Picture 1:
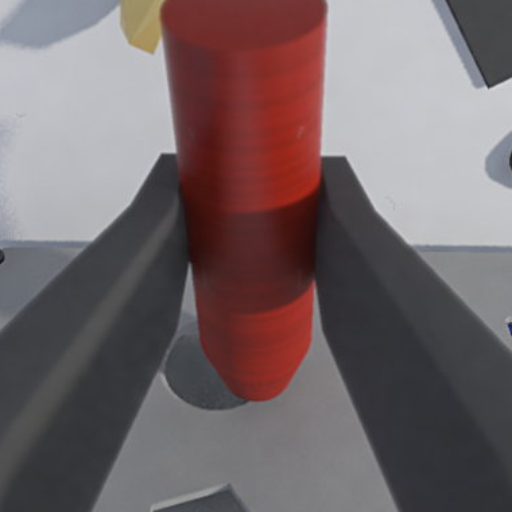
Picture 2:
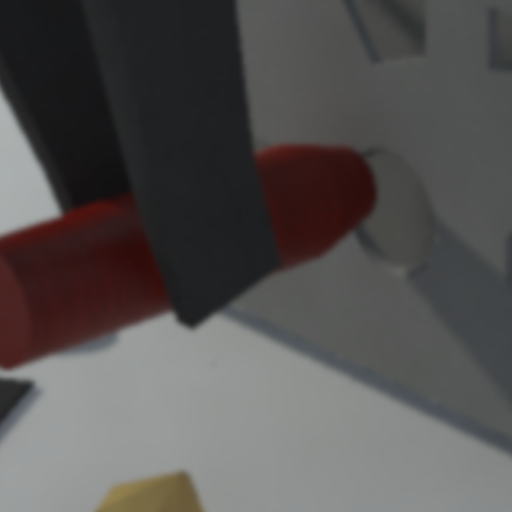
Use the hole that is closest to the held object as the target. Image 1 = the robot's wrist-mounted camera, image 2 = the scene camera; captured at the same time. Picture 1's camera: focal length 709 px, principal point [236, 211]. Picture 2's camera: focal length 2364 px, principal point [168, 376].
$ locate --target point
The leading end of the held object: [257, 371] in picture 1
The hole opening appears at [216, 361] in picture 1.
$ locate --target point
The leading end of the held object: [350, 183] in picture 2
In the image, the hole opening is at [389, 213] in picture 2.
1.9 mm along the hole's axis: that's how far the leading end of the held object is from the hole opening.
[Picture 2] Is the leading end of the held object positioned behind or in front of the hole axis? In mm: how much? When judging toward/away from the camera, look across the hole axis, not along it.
behind, 6.5 mm

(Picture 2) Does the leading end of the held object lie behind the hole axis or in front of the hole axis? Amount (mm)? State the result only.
behind, 6.5 mm

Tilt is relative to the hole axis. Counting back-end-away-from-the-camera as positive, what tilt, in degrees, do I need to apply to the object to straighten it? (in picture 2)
2.4 degrees

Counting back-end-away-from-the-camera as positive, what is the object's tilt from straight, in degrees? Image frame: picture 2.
-2.4 degrees

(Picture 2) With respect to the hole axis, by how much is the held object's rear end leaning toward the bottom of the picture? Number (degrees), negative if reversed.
-0.9
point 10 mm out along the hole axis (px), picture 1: [214, 334]
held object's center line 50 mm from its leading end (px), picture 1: [251, 214]
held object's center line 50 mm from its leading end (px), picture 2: [163, 248]
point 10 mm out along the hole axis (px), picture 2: [353, 226]
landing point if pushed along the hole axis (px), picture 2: [357, 181]
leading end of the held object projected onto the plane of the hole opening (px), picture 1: [257, 376]

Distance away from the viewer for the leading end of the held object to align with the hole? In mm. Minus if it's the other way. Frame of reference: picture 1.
4.6

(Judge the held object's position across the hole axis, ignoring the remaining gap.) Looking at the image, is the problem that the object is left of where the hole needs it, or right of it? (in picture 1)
It's right of it.
